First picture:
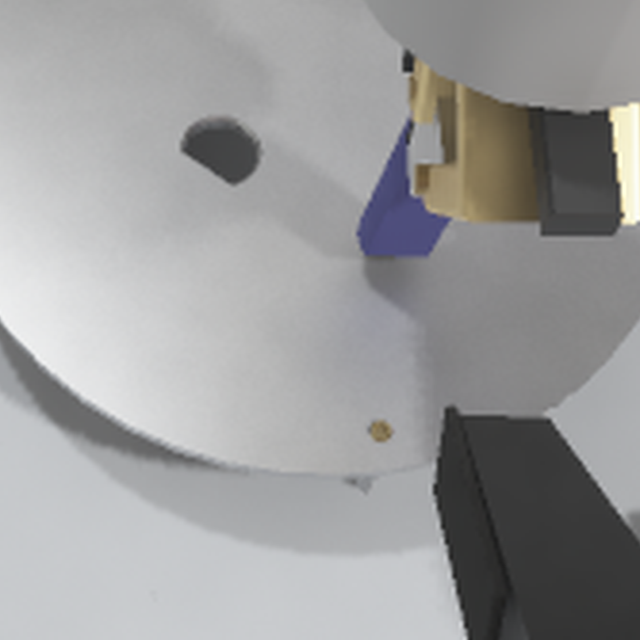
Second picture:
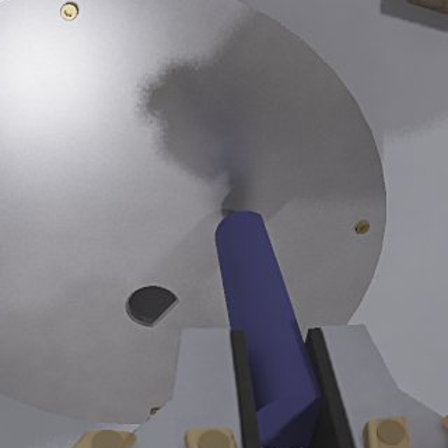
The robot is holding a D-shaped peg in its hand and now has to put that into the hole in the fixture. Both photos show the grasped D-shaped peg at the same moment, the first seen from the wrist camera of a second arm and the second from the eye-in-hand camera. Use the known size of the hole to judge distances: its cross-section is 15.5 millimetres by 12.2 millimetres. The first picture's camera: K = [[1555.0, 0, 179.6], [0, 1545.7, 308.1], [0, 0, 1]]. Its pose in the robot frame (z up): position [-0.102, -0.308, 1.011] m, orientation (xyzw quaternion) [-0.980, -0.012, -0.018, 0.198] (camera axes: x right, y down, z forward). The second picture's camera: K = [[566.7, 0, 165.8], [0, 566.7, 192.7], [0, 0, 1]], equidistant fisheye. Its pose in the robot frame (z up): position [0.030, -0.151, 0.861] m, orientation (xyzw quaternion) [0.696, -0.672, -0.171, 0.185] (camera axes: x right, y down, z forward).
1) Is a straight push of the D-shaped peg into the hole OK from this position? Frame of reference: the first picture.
Not yet. Tilt the D-shaped peg's tail end 3 degrees left, pivoting on its tip. Turn it 36 degrees clockwise, as seen from its tail end. Shift the D-shaped peg 38 mm left and 15 mm to the far side. Then slide it straight in.
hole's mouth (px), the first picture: (220, 151)
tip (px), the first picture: (395, 236)
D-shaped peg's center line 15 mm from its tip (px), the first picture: (413, 202)
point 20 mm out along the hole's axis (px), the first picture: (227, 102)
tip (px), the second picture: (243, 235)
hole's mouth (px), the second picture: (152, 307)
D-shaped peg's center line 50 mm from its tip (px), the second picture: (276, 366)
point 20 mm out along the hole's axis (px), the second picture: (152, 352)
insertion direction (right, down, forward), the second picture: [-0.01, -0.49, 0.87]
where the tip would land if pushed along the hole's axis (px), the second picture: (238, 216)
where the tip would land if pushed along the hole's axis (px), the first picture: (387, 257)
